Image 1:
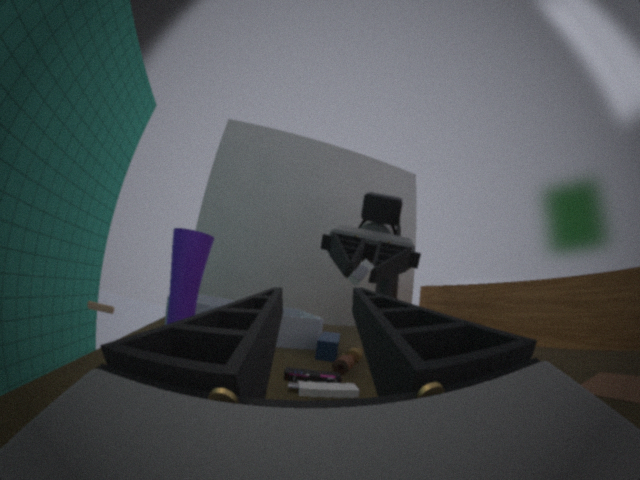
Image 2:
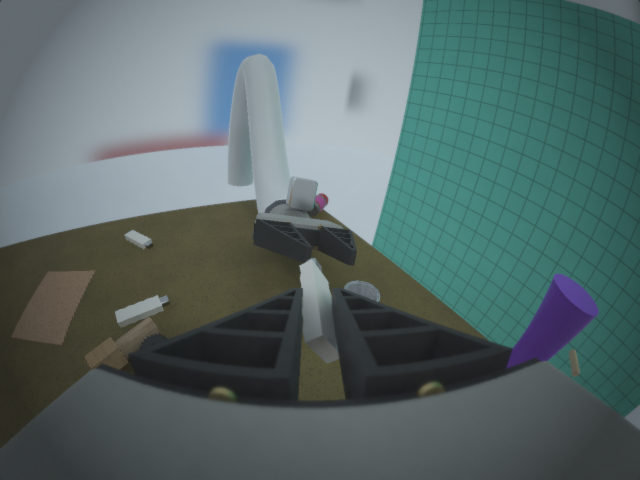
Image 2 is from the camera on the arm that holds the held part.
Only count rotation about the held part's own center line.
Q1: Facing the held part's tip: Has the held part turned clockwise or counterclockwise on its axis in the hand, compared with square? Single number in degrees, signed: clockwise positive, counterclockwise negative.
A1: 31

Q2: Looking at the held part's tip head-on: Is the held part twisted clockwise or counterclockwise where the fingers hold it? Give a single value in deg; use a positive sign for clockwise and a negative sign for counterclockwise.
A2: 31
